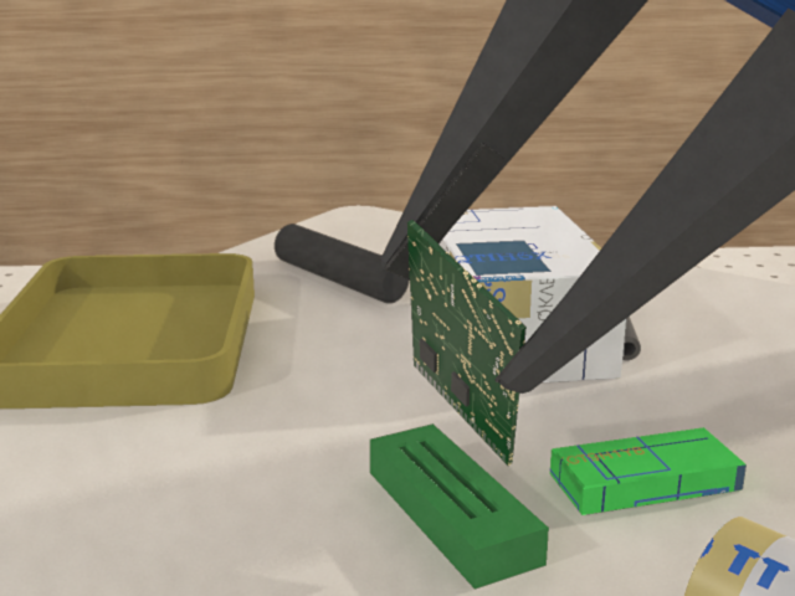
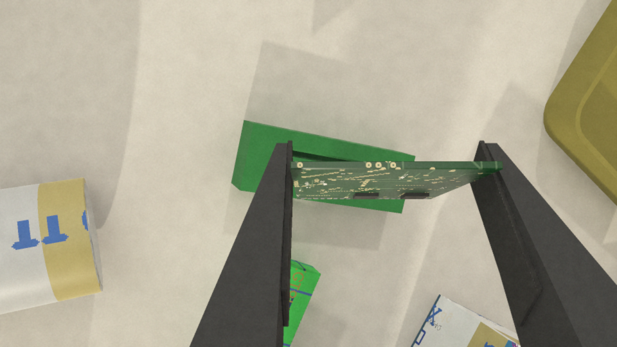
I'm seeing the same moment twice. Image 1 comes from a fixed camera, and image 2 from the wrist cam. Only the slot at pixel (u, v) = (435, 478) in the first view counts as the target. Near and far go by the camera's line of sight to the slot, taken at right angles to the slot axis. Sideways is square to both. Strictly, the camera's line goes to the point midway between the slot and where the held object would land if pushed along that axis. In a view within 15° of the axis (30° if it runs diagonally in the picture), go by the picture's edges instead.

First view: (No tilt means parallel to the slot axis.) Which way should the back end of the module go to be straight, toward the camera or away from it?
Away from the camera, by 30°.

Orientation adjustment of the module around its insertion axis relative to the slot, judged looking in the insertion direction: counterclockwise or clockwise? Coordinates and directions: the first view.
clockwise

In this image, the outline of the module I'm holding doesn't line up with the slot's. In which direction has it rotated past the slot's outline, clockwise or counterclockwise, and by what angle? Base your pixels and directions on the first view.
Counterclockwise, 9°.

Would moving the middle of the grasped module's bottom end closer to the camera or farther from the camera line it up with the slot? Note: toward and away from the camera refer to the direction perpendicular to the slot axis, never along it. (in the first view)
closer

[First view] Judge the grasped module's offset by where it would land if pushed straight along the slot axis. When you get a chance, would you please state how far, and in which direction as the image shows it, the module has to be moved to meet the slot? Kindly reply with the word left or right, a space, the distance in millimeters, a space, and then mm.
left 7 mm

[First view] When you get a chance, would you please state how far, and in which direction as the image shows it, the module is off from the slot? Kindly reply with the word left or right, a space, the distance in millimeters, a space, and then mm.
right 7 mm
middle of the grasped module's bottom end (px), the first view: [461, 413]
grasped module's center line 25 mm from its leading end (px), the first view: [462, 360]
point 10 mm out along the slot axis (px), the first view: [436, 447]
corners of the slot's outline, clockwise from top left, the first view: [398, 445], [405, 444], [477, 515], [470, 517]
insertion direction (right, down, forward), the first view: [0.00, 0.93, 0.36]
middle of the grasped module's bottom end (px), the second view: [363, 196]
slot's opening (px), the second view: [342, 162]
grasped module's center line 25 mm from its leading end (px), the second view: [373, 187]
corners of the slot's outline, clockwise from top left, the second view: [287, 149], [394, 169], [393, 175], [286, 155]
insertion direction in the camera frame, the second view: [-0.38, -0.19, 0.91]
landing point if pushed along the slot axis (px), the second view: [337, 184]
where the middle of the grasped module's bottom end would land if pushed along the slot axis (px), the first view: [459, 472]

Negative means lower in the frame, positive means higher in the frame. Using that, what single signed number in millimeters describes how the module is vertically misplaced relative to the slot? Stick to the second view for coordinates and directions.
-8 mm

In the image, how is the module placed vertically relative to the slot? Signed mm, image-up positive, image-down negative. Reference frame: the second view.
-8 mm
